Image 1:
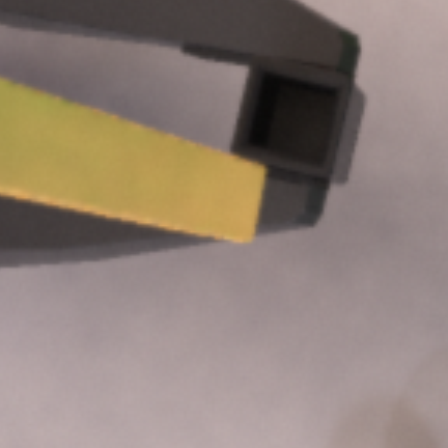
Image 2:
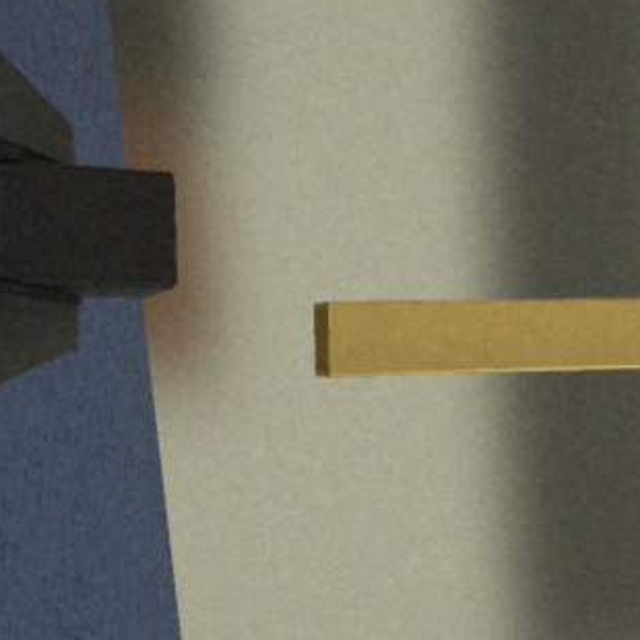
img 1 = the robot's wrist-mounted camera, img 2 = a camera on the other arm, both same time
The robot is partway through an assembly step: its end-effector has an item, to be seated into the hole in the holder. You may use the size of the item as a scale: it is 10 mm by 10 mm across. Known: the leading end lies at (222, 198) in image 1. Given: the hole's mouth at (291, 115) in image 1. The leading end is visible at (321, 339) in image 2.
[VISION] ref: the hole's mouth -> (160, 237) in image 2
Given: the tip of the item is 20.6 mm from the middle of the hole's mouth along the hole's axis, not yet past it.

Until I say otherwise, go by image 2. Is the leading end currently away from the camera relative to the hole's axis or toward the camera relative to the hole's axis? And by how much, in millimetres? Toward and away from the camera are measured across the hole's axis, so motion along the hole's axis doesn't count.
5 mm toward
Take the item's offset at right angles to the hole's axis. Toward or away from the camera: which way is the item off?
Toward the camera
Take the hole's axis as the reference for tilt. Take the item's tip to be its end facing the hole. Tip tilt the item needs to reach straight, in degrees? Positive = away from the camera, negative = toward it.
-13°
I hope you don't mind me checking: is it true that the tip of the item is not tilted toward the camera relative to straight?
Yes
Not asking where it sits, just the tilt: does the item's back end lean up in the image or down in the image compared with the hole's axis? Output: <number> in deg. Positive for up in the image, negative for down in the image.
2
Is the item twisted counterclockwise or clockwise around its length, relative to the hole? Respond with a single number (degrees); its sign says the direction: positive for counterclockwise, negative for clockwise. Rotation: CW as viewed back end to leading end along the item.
3
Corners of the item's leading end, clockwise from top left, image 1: (193, 153), (266, 166), (252, 244), (179, 230)
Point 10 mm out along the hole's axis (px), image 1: (282, 109)
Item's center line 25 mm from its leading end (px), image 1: (142, 177)
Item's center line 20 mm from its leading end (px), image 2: (462, 336)
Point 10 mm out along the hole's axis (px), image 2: (234, 240)
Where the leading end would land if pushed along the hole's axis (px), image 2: (170, 339)
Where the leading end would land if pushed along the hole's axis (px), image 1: (245, 203)
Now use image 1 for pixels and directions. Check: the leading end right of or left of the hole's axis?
Left
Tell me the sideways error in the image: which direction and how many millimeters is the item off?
Left, 6 mm
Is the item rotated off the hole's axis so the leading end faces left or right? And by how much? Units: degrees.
12 degrees right
